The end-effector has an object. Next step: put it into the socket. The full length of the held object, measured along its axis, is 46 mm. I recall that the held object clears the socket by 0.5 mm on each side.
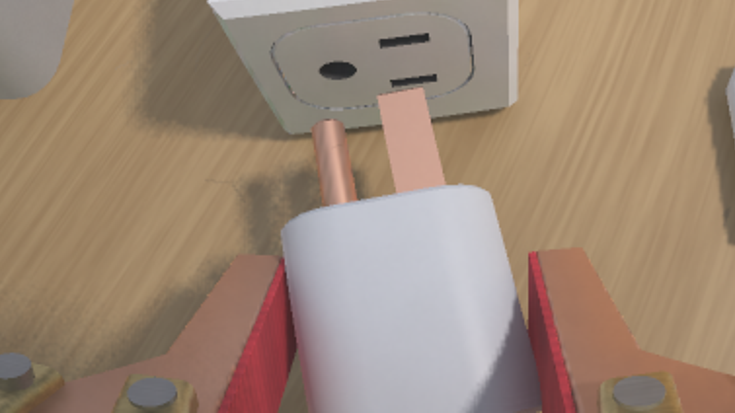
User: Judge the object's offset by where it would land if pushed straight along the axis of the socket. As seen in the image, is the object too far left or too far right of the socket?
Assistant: Too far left

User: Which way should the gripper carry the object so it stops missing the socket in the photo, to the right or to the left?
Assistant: It should carry it to the right.

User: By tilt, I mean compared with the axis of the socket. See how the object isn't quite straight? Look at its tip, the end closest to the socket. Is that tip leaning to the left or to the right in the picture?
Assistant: Left

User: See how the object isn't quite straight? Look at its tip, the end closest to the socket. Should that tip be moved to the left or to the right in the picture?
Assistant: Right

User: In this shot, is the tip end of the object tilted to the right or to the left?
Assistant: It's tilted to the left.

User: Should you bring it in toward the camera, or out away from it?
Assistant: Out away from it

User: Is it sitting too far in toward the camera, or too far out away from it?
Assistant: Too far in toward the camera

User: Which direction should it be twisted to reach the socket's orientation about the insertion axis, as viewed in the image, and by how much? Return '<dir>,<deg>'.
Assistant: counterclockwise,3

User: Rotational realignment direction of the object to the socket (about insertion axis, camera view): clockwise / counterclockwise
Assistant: counterclockwise

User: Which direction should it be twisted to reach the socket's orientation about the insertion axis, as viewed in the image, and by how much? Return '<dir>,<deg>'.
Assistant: counterclockwise,3
